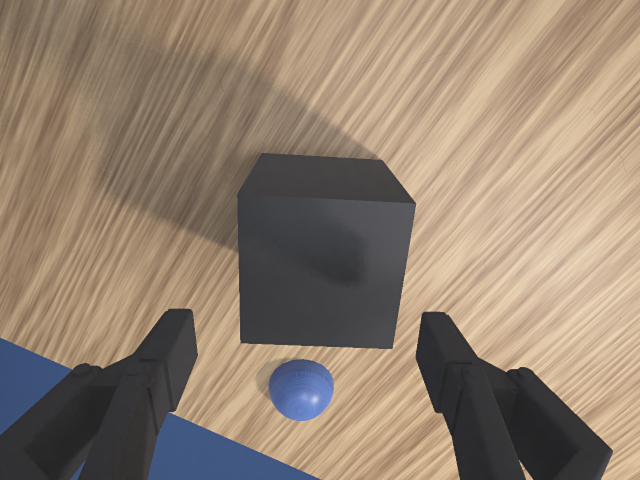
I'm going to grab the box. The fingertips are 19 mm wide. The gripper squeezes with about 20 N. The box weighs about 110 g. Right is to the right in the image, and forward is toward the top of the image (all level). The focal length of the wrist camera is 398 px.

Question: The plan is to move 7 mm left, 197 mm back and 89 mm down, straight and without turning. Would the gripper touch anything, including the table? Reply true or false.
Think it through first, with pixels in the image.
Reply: Path of the gripper's tip: [307, 334] to [303, 472]
Height above the table: 114 mm to 25 mm
Nothing is in the way.
Answer: false

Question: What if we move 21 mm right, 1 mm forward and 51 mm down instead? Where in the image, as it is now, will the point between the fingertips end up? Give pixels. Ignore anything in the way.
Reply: [351, 270]

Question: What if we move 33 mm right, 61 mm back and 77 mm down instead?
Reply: [363, 338]
